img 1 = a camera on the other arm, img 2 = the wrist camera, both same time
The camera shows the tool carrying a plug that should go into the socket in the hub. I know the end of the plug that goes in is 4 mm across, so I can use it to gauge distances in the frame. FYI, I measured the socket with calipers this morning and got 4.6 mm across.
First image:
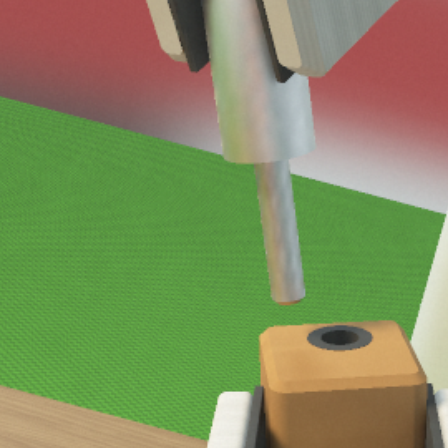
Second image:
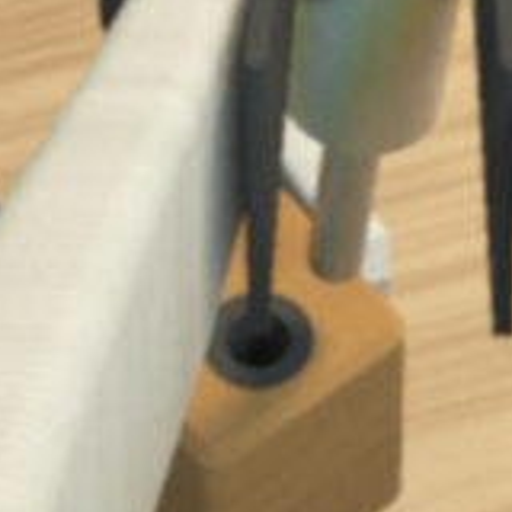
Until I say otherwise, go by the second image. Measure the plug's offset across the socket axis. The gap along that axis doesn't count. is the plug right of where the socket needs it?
yes

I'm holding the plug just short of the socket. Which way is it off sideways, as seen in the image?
Right.

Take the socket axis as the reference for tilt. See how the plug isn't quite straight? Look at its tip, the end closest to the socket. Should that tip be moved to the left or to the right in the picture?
Right

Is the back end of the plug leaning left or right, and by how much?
Right, 6°

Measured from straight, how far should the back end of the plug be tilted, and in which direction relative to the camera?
2°, toward the camera

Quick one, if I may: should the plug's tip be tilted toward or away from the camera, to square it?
Away

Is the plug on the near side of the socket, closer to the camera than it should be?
No

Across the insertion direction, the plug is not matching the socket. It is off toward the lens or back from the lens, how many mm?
Back from the lens, 2.6 mm.

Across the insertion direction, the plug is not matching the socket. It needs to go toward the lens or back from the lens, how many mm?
Toward the lens, 2.6 mm.
